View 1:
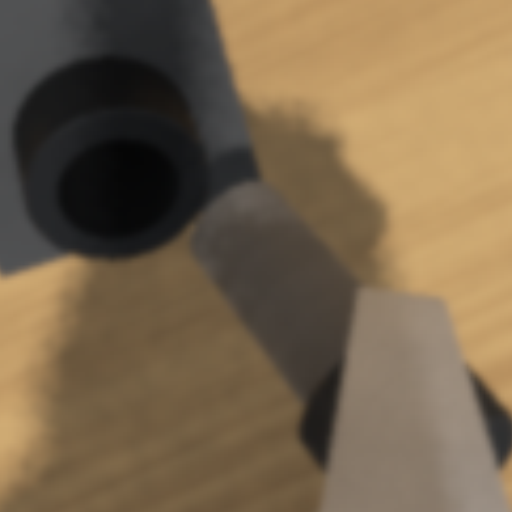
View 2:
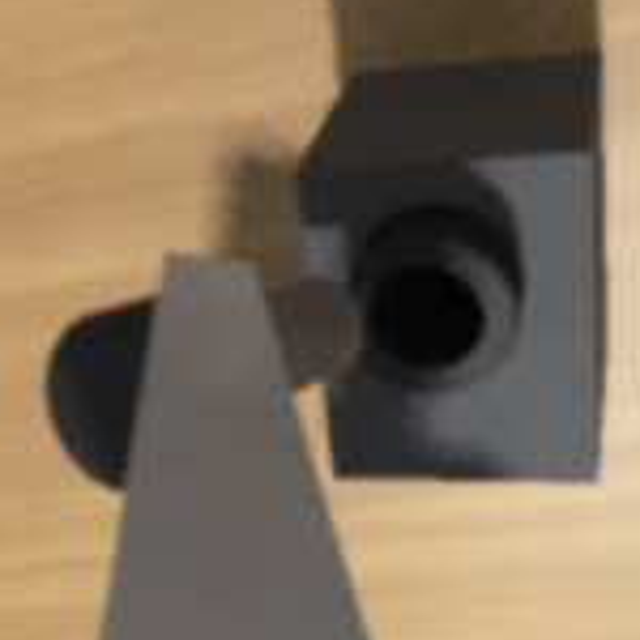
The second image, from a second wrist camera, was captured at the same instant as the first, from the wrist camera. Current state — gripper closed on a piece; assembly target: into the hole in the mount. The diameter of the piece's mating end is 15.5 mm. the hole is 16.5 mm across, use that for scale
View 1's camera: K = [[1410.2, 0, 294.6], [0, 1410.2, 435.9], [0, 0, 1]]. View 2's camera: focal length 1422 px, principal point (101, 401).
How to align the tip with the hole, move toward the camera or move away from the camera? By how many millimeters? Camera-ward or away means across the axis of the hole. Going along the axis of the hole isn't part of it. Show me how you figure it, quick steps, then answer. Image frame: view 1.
View 1: tip at (235, 222), hole at (118, 190)
View 2: tip at (318, 325), hole at (426, 318)
Let g be the gap along the axis, d the offset away from view 1's camera, and s the offset to the right in view 1
s ≈ 13.4 mm
In view 1 it looks 7.7 mm out along the axis: 0.62 g + 0.78 d - 0.04 s = 7.7
In view 2 it looks 5.0 mm out along the axis: 0.46 g - 0.85 d + 0.27 s = 5.0
Solving: g = 9.1 mm, d = 3.3 mm
=> Toward, 3.3 mm
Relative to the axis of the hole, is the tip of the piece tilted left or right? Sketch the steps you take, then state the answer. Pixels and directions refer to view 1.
Tip at (235, 222)
20 mm back along its center line: (321, 328)
If it were straight, that would be at (270, 325)
The difference has a component of 49.8 px right
At about 8.09 px/mm, that's 49.8 / 8.09 = 6.2 mm
Its tail end leans asin(6.2 / 20) = 18° that way, so its tip points left
=> Left
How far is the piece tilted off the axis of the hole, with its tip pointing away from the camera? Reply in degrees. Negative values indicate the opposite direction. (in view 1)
-14
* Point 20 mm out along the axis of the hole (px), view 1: (145, 288)
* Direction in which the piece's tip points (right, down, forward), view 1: [-0.56, -0.72, 0.41]
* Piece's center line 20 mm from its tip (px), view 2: (239, 356)
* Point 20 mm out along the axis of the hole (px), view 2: (405, 386)
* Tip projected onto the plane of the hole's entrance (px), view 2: (330, 297)
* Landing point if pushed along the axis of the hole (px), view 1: (220, 180)
